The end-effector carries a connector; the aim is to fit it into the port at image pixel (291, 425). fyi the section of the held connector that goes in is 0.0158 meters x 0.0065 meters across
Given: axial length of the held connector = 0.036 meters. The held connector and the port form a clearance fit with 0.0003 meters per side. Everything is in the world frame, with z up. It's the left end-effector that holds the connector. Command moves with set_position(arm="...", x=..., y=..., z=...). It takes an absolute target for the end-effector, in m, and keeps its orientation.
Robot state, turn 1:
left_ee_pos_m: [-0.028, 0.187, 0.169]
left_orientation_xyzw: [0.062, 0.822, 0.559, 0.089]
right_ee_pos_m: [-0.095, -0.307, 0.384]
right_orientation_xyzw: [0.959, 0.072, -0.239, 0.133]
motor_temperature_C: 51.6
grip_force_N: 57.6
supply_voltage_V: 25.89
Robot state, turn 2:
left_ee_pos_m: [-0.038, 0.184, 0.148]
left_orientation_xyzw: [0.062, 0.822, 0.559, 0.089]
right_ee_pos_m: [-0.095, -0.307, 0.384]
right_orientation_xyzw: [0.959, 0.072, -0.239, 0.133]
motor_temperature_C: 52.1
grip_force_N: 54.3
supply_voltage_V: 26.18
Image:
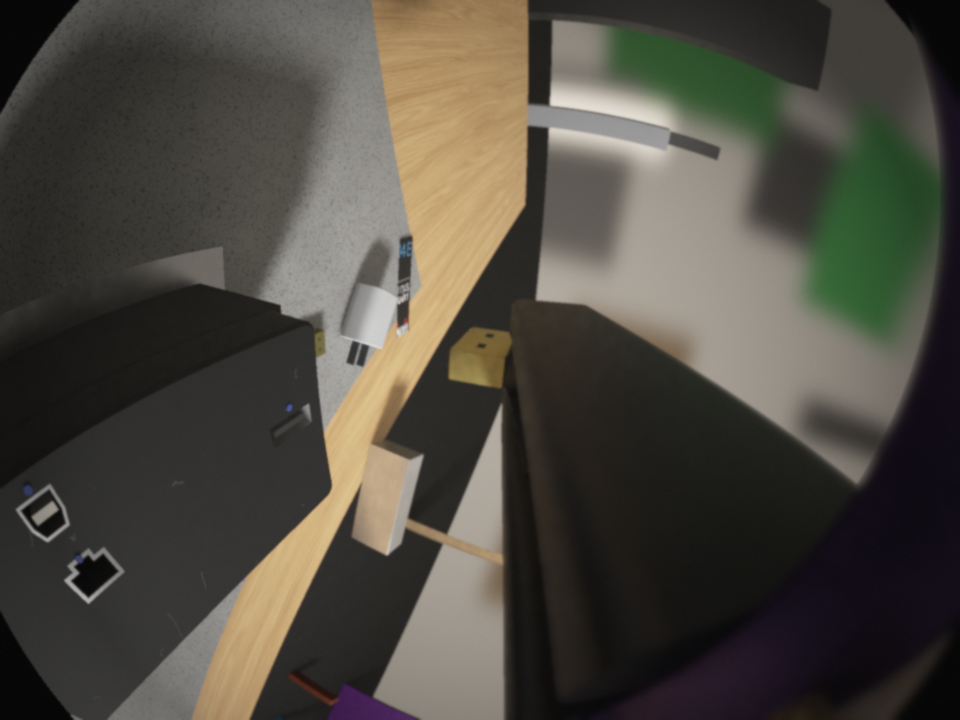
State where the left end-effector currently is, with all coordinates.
[-0.038, 0.184, 0.148]

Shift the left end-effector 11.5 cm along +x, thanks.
set_position(arm="left", x=0.077, y=0.184, z=0.148)
